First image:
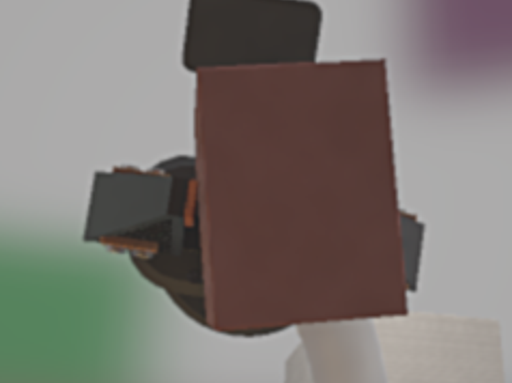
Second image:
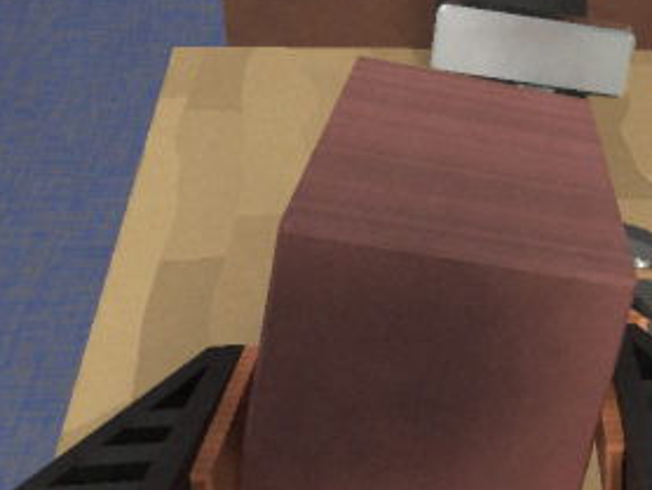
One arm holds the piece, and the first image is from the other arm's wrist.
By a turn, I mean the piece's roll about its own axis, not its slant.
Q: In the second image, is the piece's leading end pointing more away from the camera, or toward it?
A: Away
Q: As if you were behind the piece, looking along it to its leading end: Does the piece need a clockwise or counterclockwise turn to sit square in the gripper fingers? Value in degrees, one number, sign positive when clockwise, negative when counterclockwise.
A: -13
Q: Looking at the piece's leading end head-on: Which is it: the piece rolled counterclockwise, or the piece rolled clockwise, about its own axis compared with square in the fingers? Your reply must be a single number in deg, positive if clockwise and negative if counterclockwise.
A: -13
